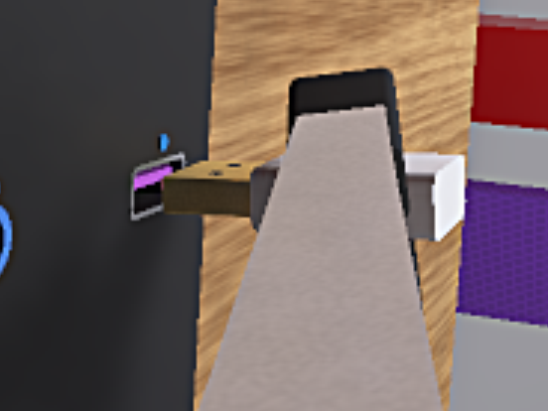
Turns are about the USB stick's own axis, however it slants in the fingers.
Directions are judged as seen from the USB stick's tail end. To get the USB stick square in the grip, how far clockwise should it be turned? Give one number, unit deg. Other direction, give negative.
-24
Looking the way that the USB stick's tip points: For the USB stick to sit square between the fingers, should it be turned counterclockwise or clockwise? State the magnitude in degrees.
24° counterclockwise
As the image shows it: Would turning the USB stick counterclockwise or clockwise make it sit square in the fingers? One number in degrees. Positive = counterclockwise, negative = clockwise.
24
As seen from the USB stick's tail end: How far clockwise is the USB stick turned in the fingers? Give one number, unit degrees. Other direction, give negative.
24
